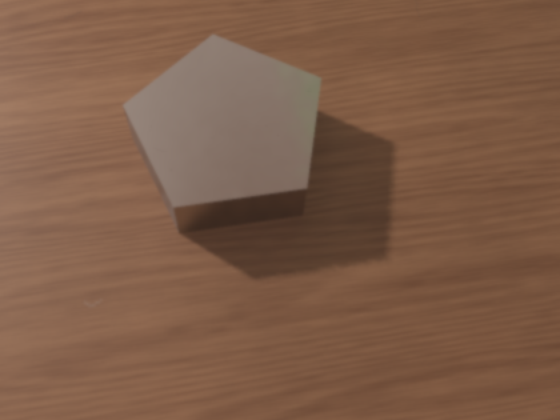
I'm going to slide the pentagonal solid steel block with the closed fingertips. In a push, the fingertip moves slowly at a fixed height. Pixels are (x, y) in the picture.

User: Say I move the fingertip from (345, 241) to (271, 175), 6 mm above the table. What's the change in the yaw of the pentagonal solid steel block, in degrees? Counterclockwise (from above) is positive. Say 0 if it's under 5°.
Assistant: 0
